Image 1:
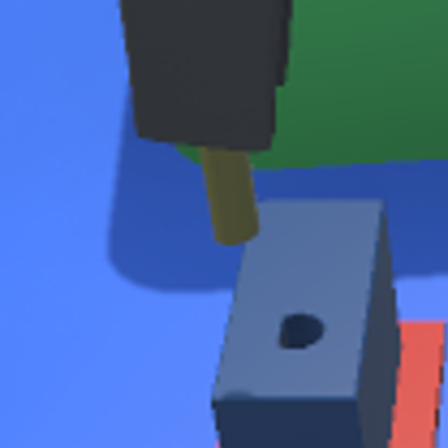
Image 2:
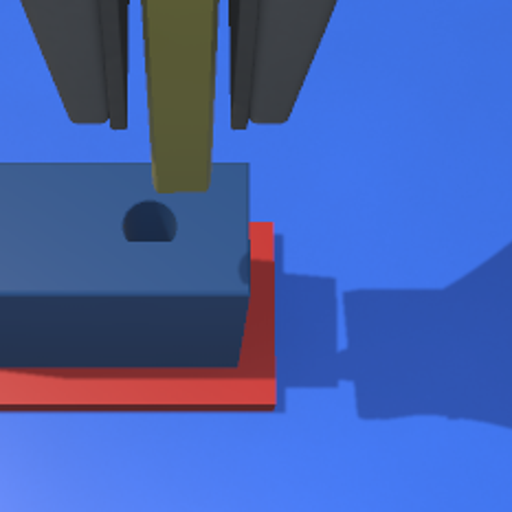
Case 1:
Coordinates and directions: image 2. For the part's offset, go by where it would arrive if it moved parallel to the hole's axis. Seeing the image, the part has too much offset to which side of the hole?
The right
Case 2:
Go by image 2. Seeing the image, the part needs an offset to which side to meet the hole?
The left
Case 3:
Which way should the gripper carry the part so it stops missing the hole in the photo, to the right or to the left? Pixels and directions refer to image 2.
It should carry it to the left.
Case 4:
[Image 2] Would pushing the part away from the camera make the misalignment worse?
No
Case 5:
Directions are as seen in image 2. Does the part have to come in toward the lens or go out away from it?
out
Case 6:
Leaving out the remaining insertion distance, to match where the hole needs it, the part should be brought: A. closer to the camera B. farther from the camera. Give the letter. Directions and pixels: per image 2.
B
